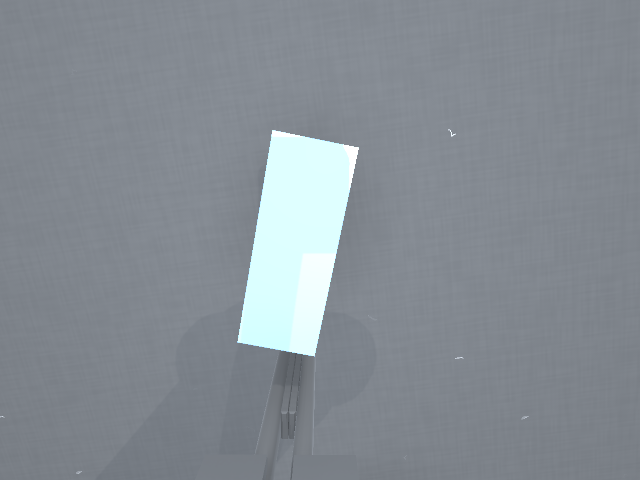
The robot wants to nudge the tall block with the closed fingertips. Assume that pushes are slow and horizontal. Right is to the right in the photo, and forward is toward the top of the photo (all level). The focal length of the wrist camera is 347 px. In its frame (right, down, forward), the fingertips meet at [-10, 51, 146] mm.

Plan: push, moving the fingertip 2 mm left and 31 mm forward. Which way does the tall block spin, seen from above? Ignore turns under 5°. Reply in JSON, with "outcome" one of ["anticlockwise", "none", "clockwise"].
{"outcome": "none"}

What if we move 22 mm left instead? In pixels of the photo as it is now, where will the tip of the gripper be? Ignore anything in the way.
[244, 360]

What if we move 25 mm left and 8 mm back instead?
[238, 377]

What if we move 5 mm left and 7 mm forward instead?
[283, 343]

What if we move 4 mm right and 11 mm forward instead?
[307, 335]

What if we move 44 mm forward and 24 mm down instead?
[299, 246]

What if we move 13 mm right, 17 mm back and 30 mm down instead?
[326, 358]
